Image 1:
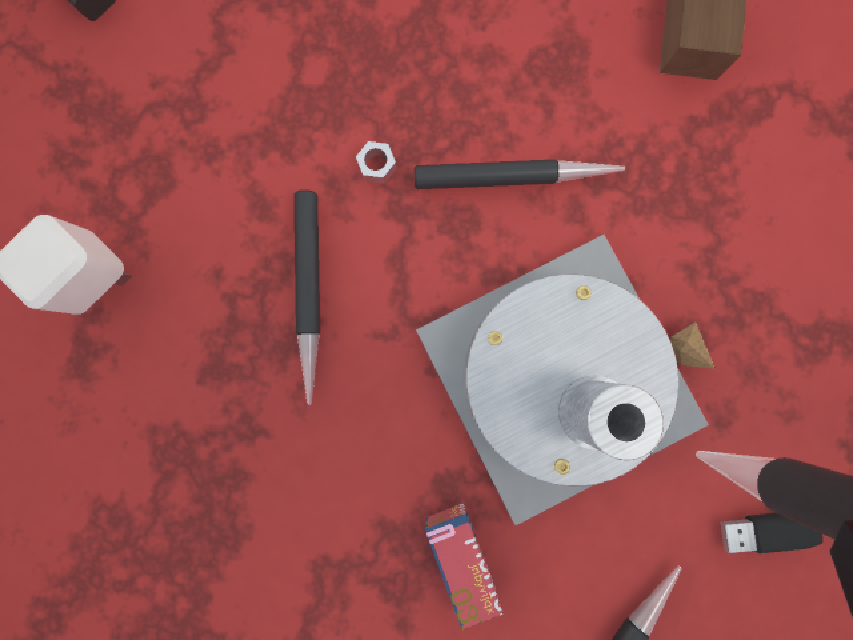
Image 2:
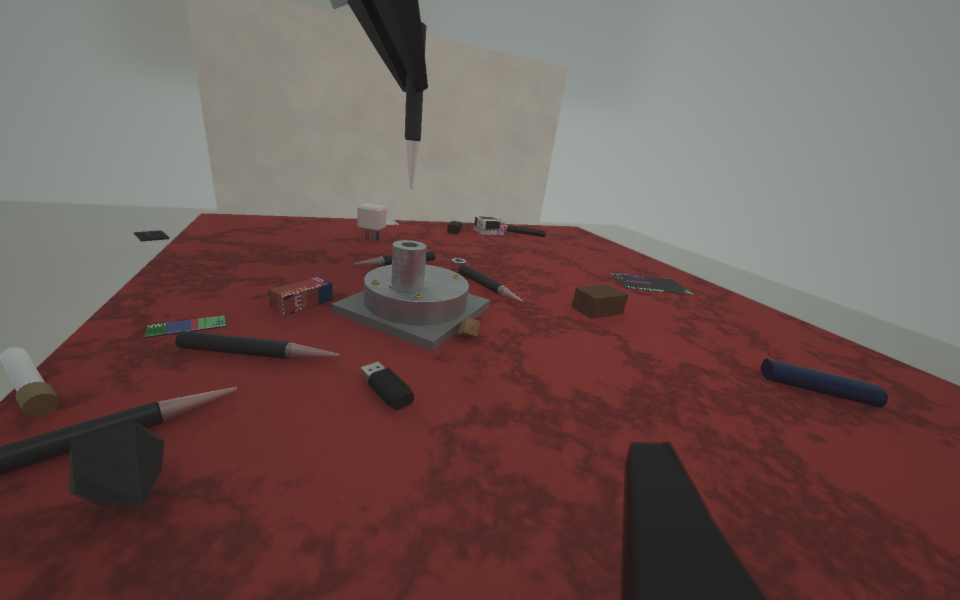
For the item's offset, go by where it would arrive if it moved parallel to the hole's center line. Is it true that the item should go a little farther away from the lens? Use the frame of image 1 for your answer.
No
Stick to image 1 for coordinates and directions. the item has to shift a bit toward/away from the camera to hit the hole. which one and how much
toward, 4 mm
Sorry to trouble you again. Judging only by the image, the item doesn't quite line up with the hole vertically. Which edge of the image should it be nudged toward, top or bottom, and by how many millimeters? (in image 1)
Top, 2 mm
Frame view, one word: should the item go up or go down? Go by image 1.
up
